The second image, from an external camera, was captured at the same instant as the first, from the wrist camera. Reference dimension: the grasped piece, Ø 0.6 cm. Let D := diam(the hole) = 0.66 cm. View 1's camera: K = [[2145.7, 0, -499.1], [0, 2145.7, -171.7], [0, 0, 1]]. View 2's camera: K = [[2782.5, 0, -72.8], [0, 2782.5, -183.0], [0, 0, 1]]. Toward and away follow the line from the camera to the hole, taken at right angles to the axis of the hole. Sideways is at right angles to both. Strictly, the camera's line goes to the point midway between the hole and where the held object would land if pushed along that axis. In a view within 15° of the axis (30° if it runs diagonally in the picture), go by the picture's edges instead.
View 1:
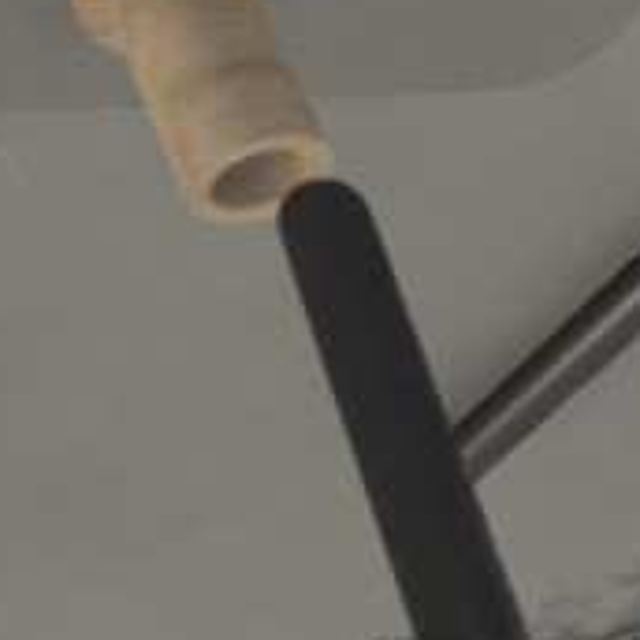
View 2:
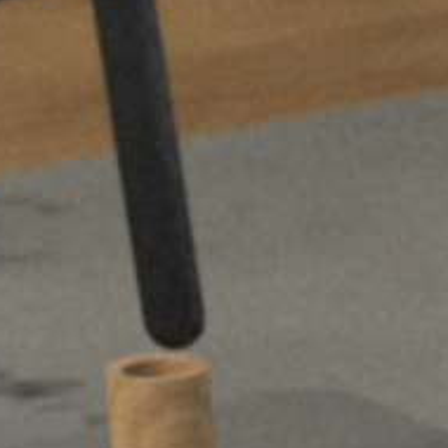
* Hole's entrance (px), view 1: [261, 181]
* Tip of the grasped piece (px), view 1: [311, 186]
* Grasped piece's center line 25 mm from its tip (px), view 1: [439, 545]
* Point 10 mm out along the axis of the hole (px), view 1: [320, 310]
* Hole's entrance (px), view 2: [157, 366]
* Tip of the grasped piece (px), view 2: [178, 347]
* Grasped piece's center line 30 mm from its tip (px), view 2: [130, 42]
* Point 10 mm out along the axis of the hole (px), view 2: [149, 262]
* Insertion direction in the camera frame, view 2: [0.08, 0.99, 0.07]
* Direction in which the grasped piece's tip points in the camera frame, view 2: [0.16, 0.98, 0.13]
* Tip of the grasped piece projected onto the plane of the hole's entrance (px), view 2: [179, 359]
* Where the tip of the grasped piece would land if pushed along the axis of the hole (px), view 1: [304, 171]
